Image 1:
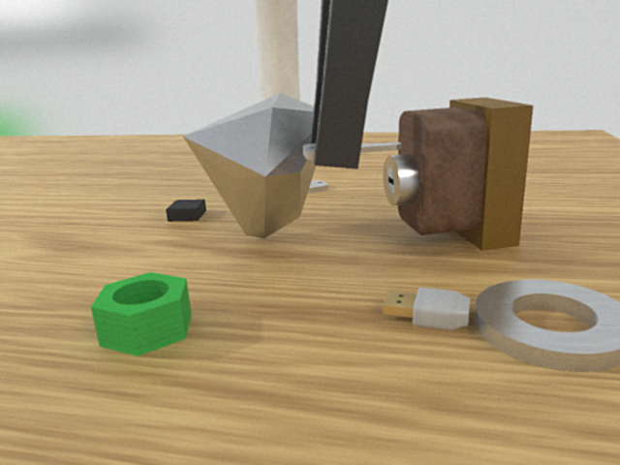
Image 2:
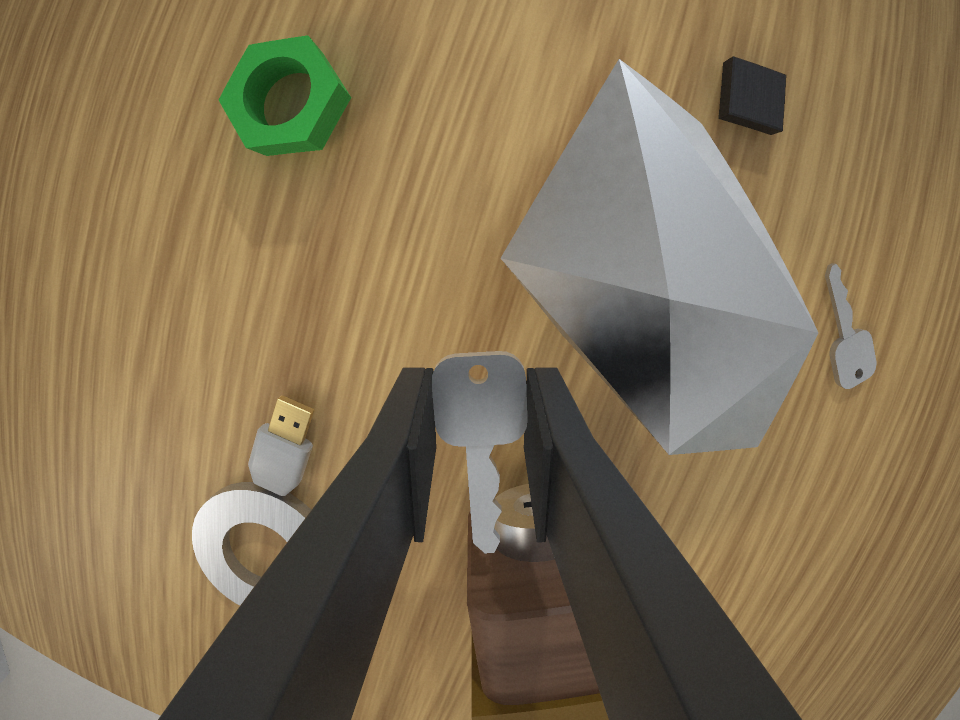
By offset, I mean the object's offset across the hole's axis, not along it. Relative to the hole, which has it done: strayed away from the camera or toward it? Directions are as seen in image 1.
toward
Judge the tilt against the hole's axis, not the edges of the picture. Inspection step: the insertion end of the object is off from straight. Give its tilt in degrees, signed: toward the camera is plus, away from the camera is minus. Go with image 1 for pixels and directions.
3°
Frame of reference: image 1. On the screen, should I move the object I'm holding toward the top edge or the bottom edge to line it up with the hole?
bottom
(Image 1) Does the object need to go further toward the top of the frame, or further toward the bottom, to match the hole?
Further toward the bottom
